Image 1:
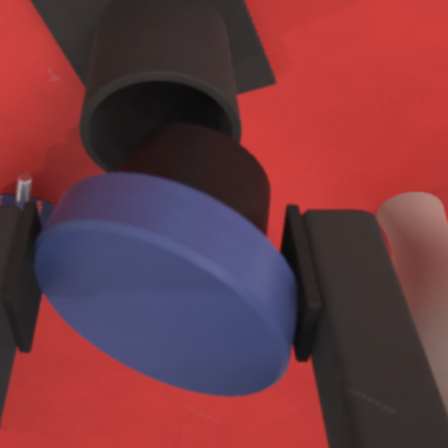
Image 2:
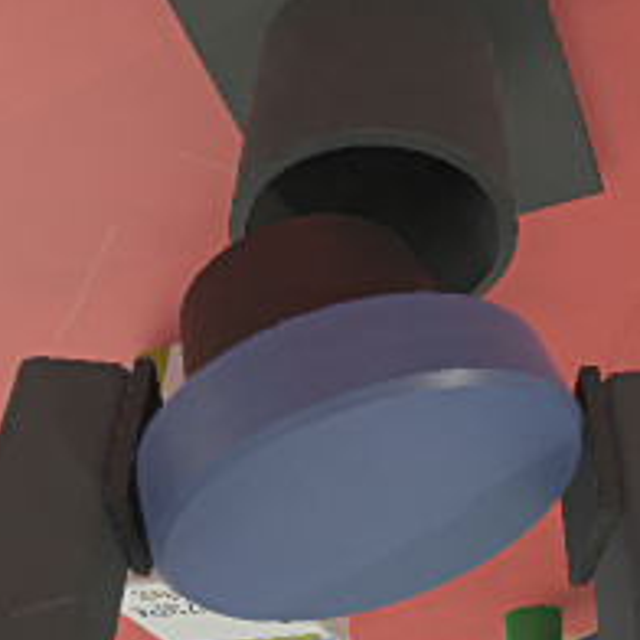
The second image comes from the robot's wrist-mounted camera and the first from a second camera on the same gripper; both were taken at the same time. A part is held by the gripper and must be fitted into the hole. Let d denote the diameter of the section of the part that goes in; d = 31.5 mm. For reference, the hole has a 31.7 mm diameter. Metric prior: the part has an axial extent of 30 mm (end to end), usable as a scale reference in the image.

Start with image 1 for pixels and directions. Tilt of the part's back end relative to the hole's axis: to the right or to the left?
Left
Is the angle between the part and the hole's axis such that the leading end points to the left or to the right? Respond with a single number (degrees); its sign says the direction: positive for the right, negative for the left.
19
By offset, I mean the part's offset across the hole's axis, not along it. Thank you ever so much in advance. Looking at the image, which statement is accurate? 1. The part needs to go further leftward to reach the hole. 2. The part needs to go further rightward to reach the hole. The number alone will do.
1
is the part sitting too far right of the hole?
yes
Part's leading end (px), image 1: (199, 175)
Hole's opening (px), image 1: (159, 135)
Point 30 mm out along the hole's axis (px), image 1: (158, 262)
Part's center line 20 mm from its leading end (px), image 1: (168, 263)
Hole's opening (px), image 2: (373, 242)
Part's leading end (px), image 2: (300, 305)
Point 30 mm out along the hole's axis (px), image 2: (367, 447)
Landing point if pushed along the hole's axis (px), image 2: (306, 239)
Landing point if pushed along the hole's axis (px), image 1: (197, 136)
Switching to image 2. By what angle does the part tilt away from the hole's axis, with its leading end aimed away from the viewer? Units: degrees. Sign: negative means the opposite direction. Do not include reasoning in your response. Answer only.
2
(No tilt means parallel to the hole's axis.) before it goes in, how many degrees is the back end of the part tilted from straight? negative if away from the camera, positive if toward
+2°
